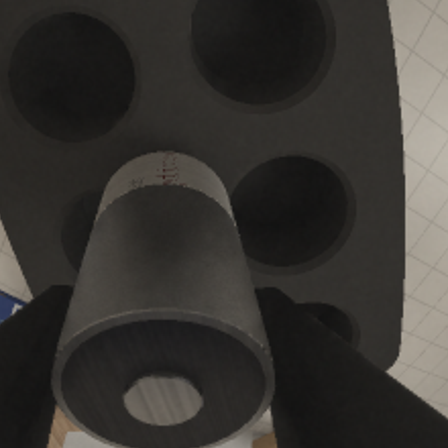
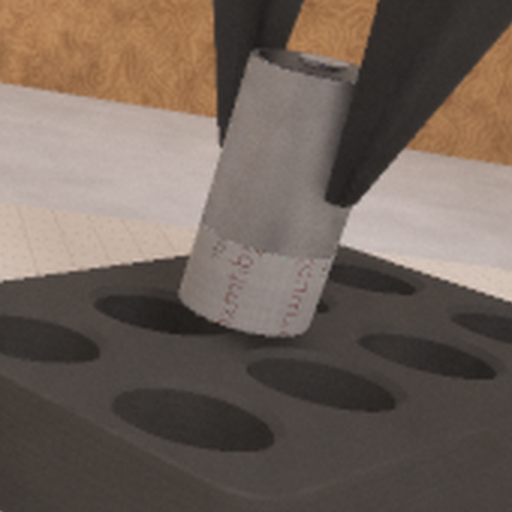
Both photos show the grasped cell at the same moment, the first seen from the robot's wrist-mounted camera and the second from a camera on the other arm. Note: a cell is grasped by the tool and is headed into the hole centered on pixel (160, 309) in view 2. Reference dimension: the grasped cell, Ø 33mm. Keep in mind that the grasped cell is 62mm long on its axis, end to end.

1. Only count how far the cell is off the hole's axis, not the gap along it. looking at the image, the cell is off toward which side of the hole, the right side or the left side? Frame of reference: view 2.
the right side
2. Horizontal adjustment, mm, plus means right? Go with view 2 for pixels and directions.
-20.0 mm
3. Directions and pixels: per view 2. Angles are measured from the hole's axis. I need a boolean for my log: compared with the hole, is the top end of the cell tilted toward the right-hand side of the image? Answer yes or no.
yes
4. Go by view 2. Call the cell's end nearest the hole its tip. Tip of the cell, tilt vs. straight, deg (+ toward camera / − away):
-3°
